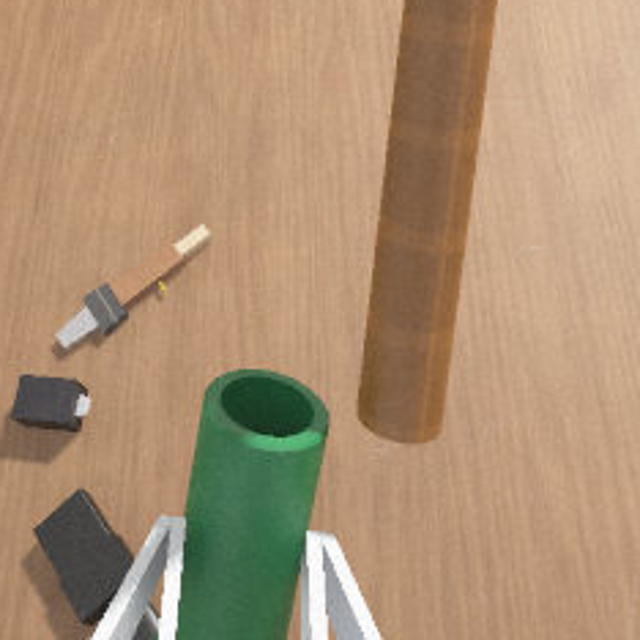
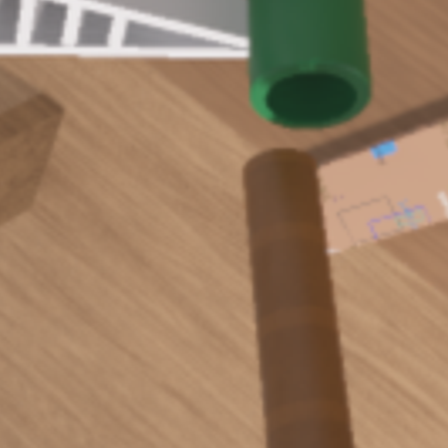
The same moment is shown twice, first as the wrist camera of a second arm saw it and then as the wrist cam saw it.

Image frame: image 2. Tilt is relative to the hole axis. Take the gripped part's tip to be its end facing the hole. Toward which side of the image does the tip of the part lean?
Left
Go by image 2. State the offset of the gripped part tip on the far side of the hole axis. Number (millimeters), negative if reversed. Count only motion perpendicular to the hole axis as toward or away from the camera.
15
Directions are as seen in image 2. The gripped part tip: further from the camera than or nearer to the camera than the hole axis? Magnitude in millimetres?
further, 15 mm
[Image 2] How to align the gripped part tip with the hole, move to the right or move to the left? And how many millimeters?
right, 5 mm
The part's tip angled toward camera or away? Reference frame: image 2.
away
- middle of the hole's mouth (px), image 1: (267,405)
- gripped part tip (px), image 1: (398,417)
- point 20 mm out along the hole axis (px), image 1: (295,255)
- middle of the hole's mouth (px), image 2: (311,98)
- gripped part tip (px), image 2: (279,169)
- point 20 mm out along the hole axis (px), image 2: (318,240)
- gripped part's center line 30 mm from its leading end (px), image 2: (302,372)
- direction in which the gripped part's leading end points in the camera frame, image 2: [-0.11, -0.81, 0.57]
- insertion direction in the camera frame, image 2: [-0.05, -0.85, 0.53]
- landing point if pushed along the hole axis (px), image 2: (279,162)
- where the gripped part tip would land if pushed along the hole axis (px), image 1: (397,425)
